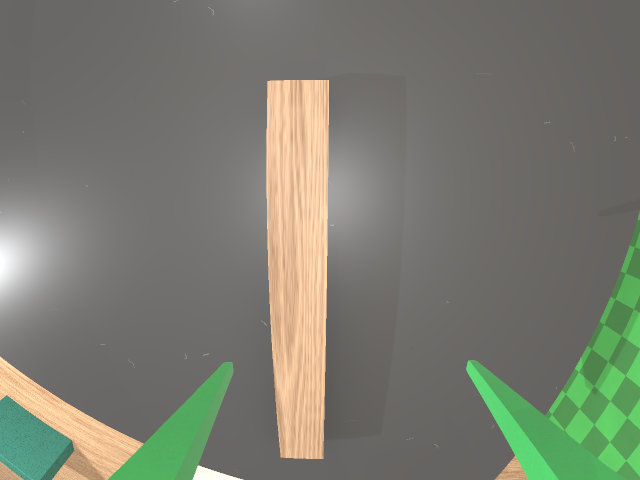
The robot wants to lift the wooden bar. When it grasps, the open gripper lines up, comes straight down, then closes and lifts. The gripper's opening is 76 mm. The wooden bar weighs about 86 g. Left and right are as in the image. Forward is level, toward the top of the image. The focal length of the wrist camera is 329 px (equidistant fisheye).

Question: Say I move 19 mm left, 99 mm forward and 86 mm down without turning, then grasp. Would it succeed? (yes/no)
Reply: yes

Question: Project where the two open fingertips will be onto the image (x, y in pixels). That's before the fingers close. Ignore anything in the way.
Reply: (235, 100) and (379, 99)
